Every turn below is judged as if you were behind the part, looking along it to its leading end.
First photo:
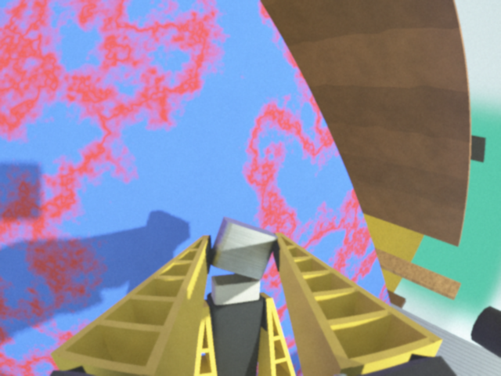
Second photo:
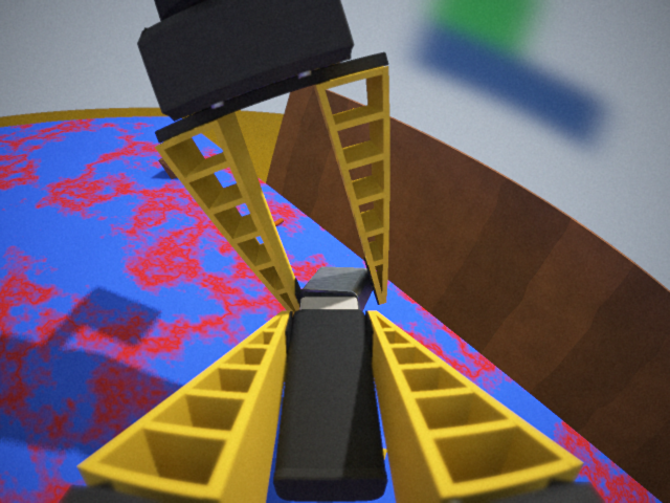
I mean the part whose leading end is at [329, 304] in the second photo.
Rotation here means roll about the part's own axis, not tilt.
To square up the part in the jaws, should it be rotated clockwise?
Yes
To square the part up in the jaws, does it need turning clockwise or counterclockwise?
Clockwise
